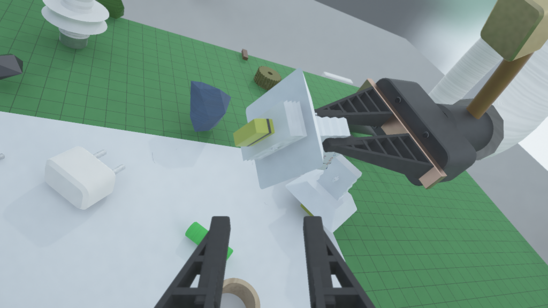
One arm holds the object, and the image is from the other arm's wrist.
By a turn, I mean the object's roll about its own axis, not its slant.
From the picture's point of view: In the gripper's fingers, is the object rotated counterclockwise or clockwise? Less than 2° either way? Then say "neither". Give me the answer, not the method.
Clockwise
